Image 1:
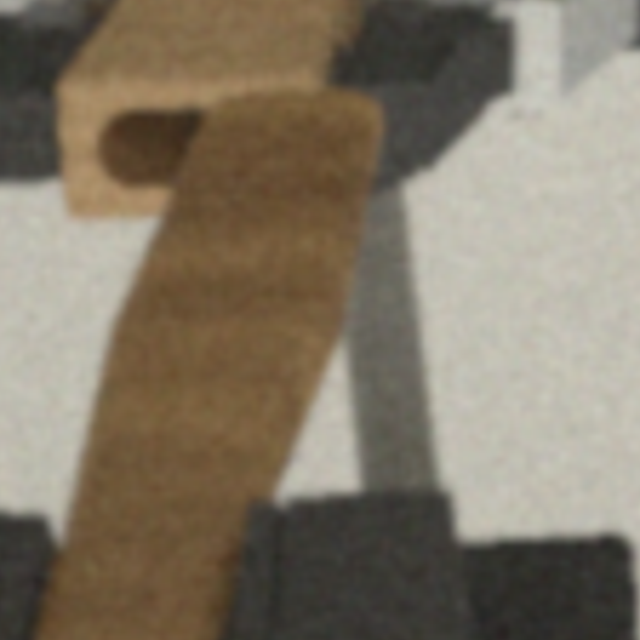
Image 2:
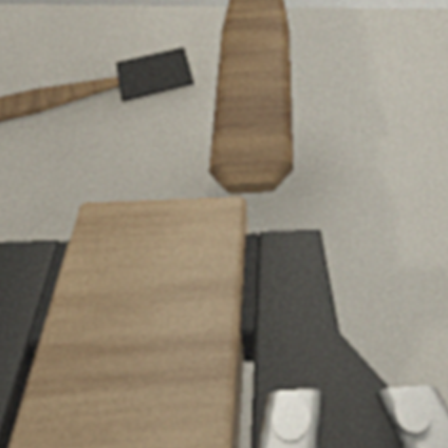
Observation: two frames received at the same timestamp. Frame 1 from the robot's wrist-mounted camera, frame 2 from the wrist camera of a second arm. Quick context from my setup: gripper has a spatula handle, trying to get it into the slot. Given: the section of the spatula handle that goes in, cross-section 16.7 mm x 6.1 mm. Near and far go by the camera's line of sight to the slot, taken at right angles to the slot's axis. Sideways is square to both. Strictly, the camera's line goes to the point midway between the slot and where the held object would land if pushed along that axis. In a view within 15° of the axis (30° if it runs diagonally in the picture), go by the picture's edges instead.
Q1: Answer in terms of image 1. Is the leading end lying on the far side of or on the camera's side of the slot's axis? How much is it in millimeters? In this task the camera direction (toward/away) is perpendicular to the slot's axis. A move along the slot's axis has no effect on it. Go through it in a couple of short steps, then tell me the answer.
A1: Image 1: leading end at [299, 107], slot at [190, 147]
Image 2: leading end at [251, 188], slot at [169, 225]
Let g be the gap along the axis, d the offset away from image 1's camera, and s the offset to the right in image 1
s ≈ 8.6 mm
In image 1 it looks -7.2 mm out along the axis: 0.4 g + 0.92 d - 0.05 s = -7.2
In image 2 it looks 7.4 mm out along the axis: 0.86 g + 0.42 d + 0.28 s = 7.4
Solving: g = 11.9 mm, d = -12.5 mm
Answer: 12.5 mm to the camera's side
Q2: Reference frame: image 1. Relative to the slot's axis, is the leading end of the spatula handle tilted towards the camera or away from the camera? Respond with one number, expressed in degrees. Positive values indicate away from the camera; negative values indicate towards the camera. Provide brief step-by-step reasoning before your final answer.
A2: If it were straight, the spatula handle would be seen about 21° from end-on
It's seen about 24° from end-on
Its tail end leans 24 - 21 = 3° away from the camera, so its leading end points towards the camera
Answer: -3
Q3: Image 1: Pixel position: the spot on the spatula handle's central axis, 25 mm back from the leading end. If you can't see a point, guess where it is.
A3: [260, 227]
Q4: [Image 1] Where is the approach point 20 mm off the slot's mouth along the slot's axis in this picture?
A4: [153, 230]
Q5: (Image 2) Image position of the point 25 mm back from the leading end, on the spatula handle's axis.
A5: [254, 85]
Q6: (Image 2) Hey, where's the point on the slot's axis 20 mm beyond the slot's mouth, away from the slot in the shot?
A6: [184, 127]
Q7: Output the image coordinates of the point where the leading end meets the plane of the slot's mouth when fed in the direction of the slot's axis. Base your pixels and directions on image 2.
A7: [247, 249]
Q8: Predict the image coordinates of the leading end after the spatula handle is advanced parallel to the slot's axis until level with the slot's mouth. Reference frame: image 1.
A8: [312, 65]
